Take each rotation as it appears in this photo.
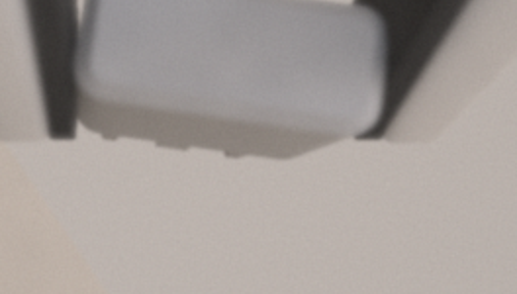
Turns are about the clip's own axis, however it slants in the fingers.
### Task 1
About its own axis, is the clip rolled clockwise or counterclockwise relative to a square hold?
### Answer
clockwise
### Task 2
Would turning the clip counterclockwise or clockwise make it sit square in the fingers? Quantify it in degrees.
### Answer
8° counterclockwise
